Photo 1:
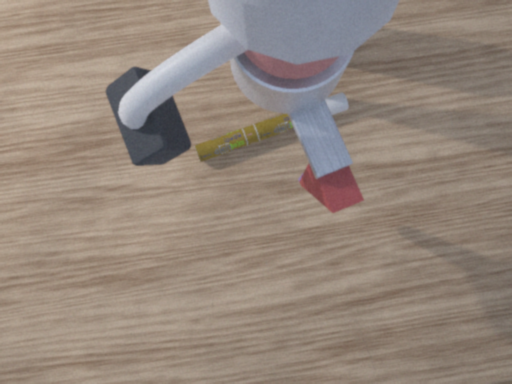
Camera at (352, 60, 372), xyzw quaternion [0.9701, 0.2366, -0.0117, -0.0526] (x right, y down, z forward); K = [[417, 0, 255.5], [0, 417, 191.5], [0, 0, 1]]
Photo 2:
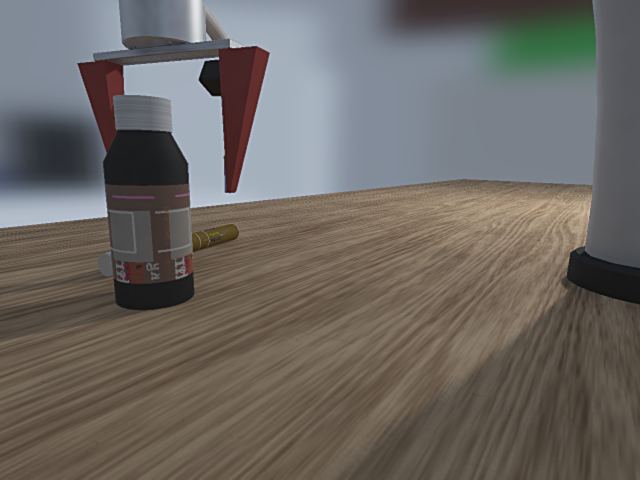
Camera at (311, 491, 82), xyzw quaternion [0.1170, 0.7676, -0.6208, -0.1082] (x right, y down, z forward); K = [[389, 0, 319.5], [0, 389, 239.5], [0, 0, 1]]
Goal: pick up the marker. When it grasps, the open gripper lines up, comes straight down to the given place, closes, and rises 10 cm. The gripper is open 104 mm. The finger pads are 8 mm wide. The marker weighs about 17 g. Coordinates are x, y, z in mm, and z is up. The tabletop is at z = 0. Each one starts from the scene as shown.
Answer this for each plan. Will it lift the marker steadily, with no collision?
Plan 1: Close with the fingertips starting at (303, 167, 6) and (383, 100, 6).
Yes.
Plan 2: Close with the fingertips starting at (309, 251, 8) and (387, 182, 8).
No.
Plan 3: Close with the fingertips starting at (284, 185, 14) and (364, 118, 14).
No.
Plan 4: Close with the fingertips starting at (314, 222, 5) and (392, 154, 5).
Yes.
